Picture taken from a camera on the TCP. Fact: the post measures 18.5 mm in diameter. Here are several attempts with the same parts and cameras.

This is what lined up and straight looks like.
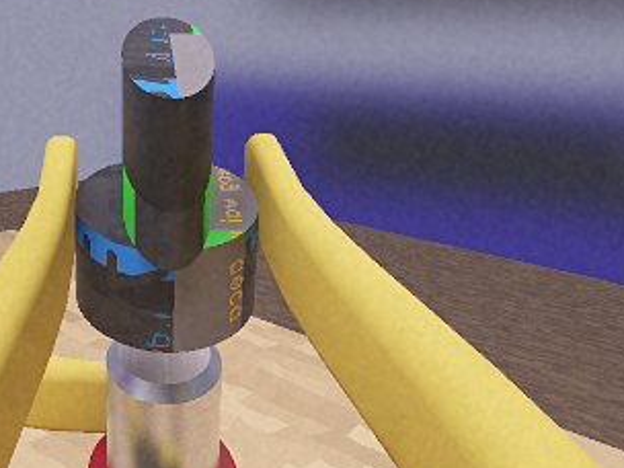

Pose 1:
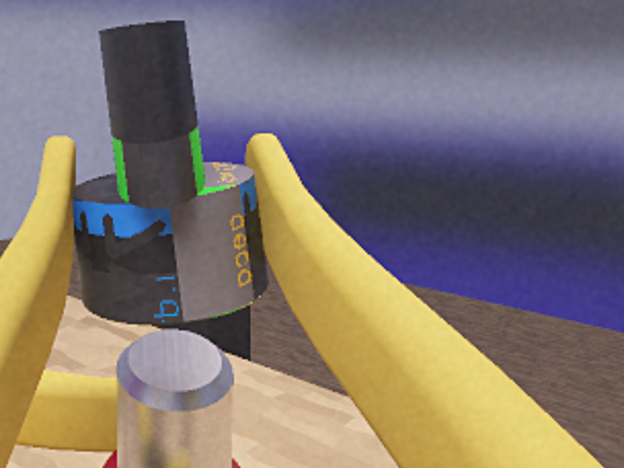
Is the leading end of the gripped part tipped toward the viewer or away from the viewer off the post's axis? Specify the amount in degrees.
Toward, 13 degrees

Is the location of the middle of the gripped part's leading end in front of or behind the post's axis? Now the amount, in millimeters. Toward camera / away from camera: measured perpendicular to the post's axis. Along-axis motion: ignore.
In front, 4 mm

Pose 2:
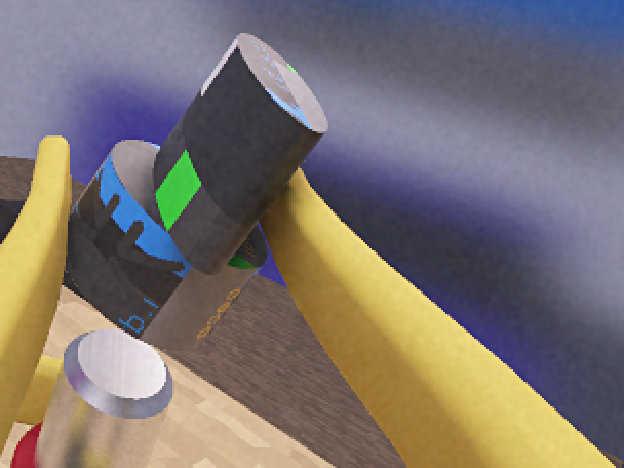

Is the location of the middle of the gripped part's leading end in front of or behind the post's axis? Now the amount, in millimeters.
In front, 1 mm

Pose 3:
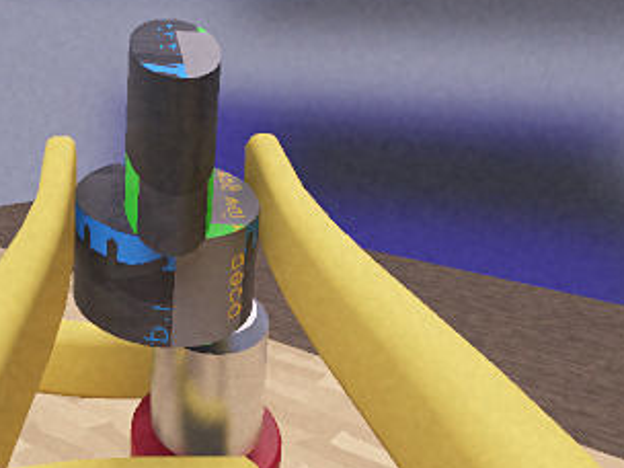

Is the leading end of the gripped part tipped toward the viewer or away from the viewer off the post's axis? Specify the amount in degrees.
Toward, 3 degrees

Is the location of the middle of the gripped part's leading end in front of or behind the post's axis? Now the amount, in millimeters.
In front, 5 mm

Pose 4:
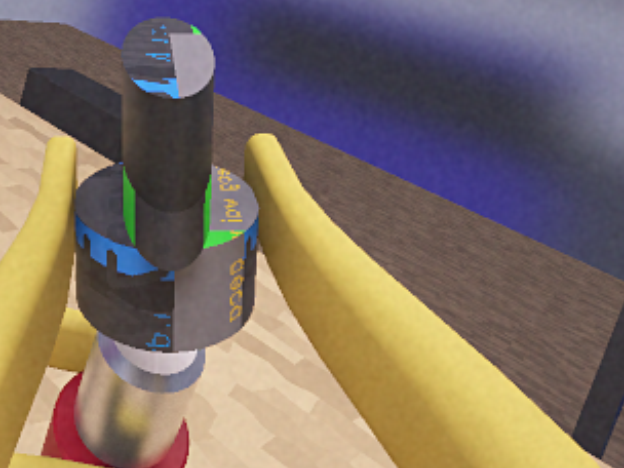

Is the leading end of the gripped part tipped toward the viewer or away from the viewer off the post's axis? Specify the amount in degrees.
Toward, 7 degrees

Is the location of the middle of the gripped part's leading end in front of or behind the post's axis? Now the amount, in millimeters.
In front, 2 mm

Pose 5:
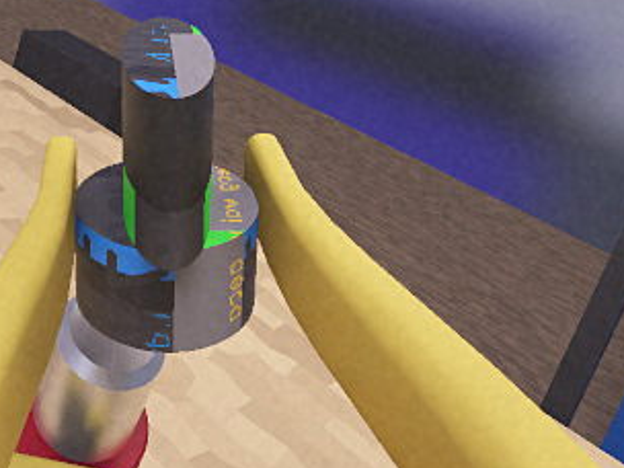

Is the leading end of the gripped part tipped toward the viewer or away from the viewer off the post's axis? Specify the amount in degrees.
Toward, 9 degrees

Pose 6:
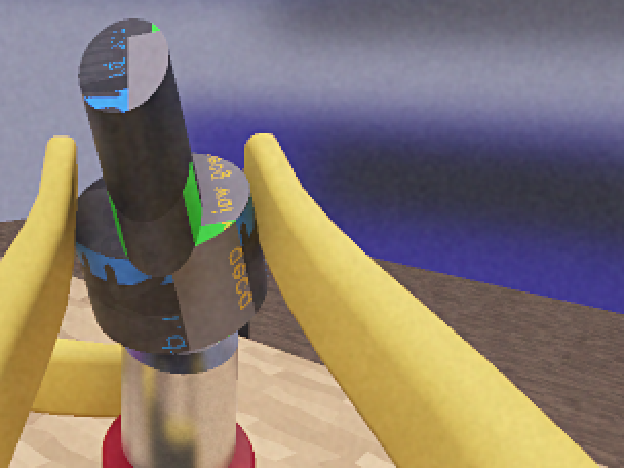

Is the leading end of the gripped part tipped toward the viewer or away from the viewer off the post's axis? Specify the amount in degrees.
Away, 5 degrees

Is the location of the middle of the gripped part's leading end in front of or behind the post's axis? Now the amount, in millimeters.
0 mm

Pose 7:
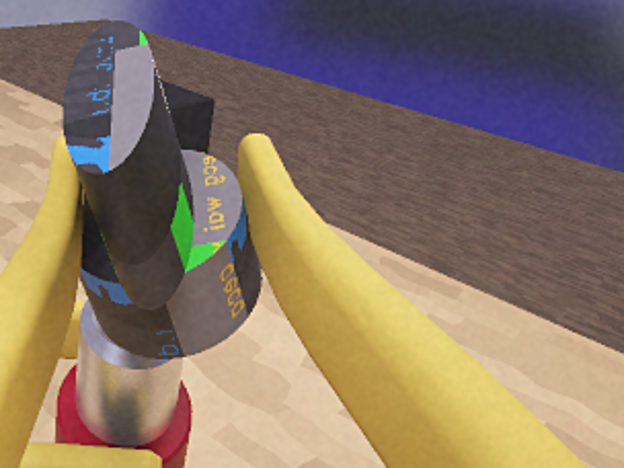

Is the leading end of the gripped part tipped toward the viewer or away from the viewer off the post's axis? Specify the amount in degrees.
Away, 4 degrees

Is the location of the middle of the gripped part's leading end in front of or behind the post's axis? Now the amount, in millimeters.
In front, 2 mm
